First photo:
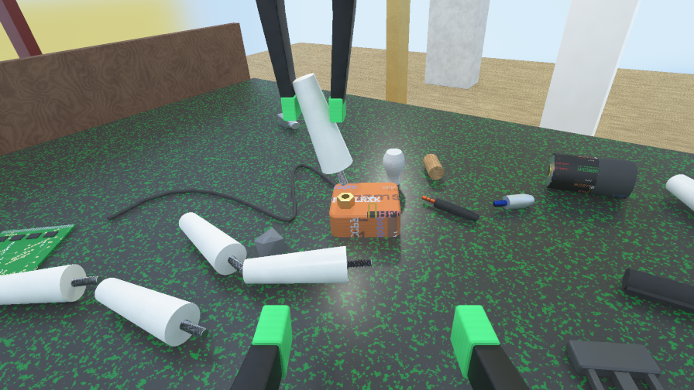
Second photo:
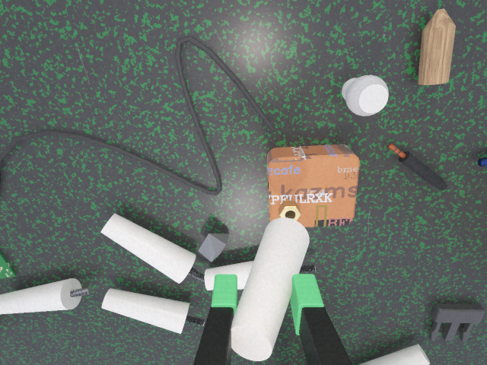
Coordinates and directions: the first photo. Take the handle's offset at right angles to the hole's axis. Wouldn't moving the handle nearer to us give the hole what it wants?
Yes

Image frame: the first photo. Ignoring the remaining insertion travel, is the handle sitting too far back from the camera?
Yes.

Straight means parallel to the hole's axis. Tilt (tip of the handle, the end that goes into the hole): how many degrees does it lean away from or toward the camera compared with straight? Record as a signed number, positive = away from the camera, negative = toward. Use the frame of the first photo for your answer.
-4°

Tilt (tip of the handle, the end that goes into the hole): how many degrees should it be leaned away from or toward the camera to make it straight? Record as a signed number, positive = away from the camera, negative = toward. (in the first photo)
4°

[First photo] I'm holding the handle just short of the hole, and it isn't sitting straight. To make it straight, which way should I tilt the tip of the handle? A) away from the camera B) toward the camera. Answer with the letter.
A

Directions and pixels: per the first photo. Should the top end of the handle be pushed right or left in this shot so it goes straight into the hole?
Right.
